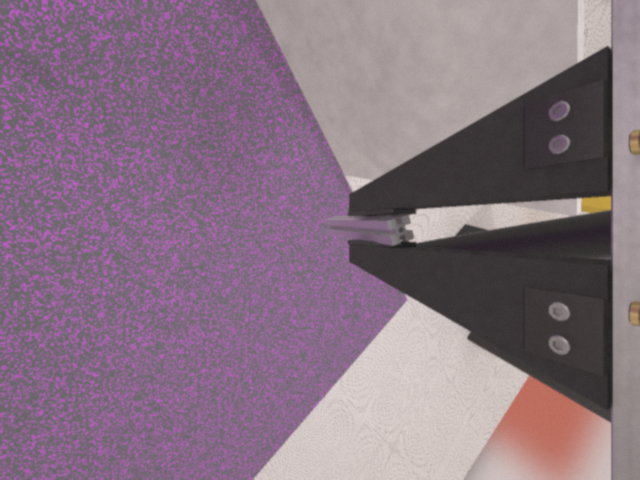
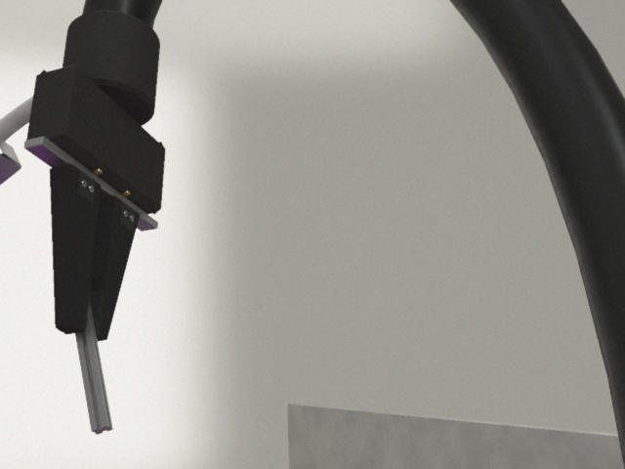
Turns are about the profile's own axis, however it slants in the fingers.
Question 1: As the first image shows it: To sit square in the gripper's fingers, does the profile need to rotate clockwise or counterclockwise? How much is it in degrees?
Clockwise, 15 degrees

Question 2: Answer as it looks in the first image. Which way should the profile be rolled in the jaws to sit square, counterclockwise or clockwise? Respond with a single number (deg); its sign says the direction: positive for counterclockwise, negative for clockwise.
-15

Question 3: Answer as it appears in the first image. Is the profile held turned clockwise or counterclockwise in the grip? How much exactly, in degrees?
Counterclockwise, 15 degrees

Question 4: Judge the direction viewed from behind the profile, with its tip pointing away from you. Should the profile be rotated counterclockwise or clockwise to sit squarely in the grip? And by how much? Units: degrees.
Clockwise, 15 degrees
